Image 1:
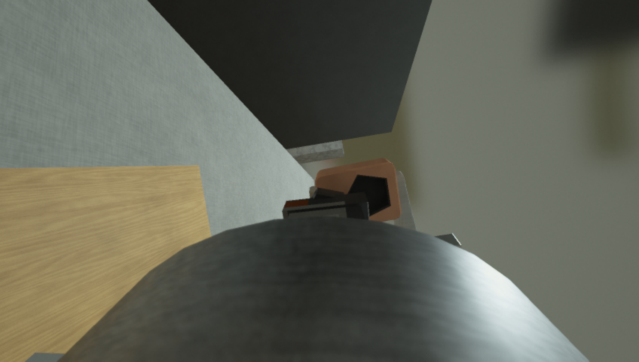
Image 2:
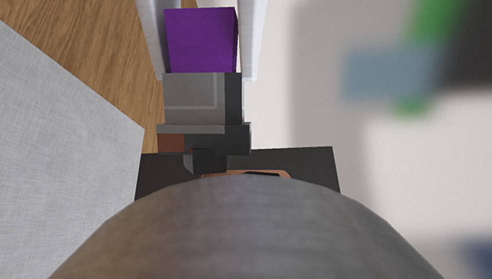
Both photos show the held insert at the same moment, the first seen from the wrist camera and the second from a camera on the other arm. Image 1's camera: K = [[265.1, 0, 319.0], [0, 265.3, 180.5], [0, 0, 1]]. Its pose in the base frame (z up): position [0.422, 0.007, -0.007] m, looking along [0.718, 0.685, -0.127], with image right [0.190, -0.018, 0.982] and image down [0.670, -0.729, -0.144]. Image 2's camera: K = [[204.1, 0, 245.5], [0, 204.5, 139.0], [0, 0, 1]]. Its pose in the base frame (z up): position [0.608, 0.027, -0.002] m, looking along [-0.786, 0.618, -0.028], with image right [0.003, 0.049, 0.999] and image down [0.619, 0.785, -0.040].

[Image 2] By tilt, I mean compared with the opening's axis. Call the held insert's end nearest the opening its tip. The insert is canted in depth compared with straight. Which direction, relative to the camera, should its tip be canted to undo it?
Toward the camera

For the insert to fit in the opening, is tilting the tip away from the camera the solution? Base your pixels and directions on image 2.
No
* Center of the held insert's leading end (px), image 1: (327, 205)
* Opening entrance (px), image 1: (368, 195)
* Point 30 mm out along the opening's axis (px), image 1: (377, 214)
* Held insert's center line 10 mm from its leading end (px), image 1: (326, 213)
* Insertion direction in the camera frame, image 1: [0.05, -0.24, 0.97]
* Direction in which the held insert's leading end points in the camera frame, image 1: [0.03, -0.31, 0.95]
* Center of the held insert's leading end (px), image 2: (208, 167)
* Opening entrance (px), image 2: (257, 177)
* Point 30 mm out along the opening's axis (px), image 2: (258, 115)
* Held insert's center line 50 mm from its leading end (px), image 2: (205, 59)
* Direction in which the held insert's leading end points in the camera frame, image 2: [0.00, 0.99, 0.16]
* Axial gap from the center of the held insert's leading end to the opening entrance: 5.0 mm
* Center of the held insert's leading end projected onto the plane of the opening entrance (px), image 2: (209, 177)
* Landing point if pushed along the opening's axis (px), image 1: (327, 202)

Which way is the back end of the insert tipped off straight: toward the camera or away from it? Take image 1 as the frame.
The back end is tipped away from the camera.

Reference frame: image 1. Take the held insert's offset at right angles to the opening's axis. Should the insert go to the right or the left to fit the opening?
It should go to the right.

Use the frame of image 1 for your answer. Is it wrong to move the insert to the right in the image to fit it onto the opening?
No
